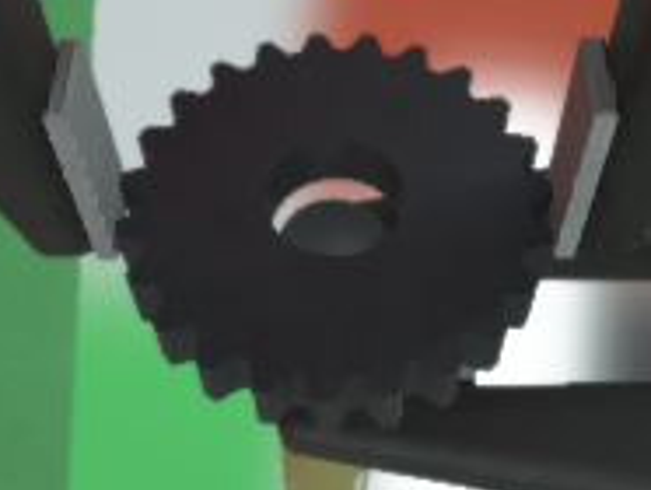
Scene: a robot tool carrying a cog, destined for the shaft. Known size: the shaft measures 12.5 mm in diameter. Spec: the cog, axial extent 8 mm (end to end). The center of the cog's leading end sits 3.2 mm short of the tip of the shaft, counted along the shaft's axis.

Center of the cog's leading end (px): (336, 233)
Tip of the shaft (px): (333, 248)
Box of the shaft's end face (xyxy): [276, 198, 389, 300]
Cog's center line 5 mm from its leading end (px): (335, 208)
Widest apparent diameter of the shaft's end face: 114 px
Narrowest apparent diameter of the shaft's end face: 101 px
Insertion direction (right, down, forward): [-0.04, 0.52, 0.85]
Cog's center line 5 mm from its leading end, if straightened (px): (337, 211)
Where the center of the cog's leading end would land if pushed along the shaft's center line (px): (336, 247)
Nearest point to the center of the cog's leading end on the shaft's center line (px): (333, 234)

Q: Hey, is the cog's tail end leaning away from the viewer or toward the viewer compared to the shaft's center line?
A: Away

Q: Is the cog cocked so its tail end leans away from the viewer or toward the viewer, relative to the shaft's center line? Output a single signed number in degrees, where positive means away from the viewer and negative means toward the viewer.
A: 4
